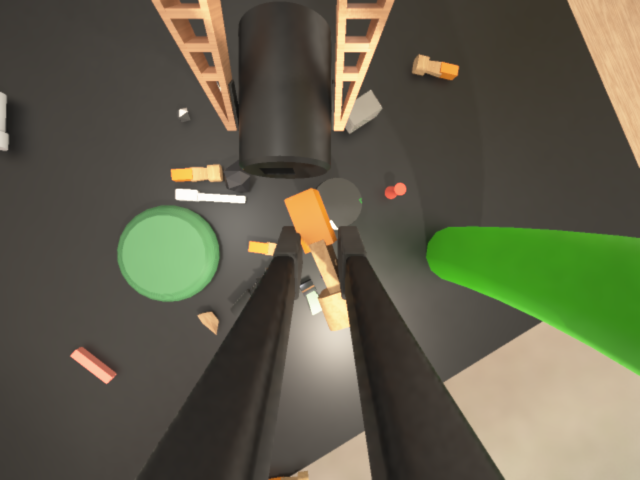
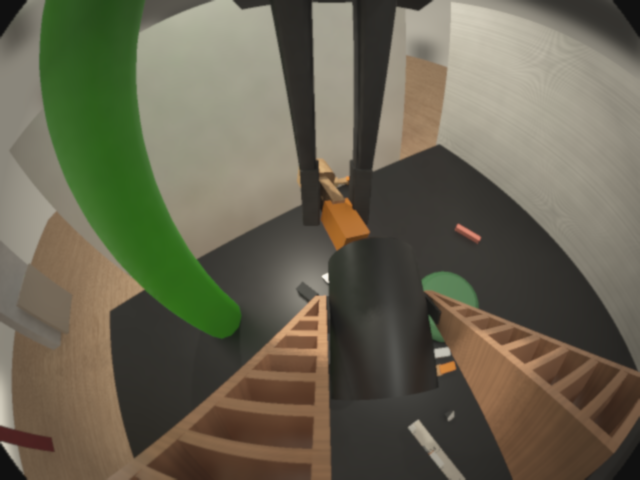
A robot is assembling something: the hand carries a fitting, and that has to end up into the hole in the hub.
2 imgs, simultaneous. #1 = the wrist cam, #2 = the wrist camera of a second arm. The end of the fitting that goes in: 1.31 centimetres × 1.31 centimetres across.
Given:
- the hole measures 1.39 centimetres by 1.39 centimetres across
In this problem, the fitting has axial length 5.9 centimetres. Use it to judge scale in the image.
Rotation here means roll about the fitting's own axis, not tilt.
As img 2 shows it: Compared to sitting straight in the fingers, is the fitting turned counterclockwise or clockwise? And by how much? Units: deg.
11 degrees clockwise
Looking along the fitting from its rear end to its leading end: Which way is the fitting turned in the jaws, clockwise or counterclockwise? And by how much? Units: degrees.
11 degrees counterclockwise
